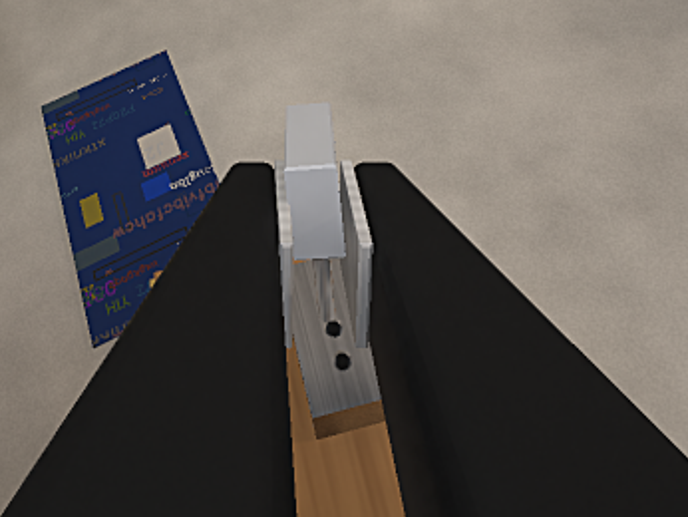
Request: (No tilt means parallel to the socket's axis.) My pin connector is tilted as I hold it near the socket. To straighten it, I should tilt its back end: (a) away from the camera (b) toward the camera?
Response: b

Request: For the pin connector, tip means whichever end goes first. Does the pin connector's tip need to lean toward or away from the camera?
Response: It needs to lean away from the camera.

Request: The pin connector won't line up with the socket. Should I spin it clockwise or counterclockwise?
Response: Spin it 11° counterclockwise.

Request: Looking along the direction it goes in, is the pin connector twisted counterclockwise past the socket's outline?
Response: No.

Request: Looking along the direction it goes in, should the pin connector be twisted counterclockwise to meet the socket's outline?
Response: Yes.

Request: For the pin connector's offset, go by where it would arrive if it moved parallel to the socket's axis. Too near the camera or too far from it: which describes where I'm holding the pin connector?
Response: Too near the camera.

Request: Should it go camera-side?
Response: No.

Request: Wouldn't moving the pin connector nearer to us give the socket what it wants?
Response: No
